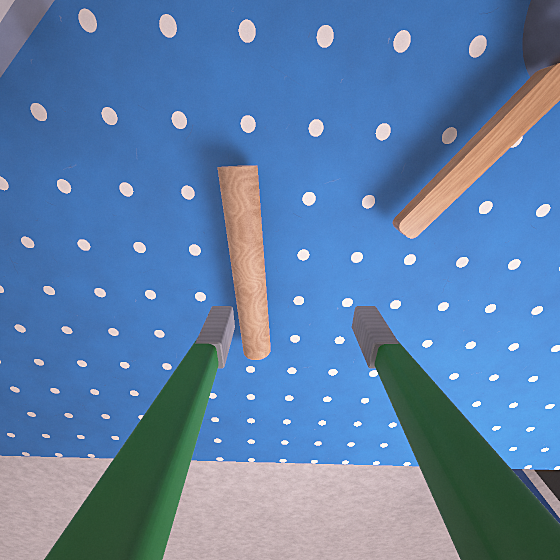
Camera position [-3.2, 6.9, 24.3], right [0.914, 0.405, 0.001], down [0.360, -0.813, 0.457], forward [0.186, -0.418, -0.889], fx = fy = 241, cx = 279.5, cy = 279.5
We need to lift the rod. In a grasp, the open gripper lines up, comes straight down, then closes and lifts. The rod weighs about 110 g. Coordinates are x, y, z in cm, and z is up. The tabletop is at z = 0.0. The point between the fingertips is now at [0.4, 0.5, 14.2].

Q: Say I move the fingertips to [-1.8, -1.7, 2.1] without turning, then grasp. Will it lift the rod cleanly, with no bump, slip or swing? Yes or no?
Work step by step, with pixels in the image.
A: Open fingertips: [225, 253] and [288, 253]
Their height above the table: 2.1 cm
Way in: clear.
The fingers overlap it by 1.3 cm from their tips.
Width at the pads: 3.2 cm
Once gripped, the pads press on it about 15° from head-on.
Weight: about 110 g
Center of mass: [249, 275], 2.6 cm horizontally from the middle of where it's gripped
The pads can hold that.
Answer: Yes

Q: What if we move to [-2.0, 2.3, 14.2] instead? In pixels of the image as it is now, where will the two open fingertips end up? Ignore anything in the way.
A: [196, 269] and [328, 270]

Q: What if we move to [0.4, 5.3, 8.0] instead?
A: [273, 207] and [366, 207]
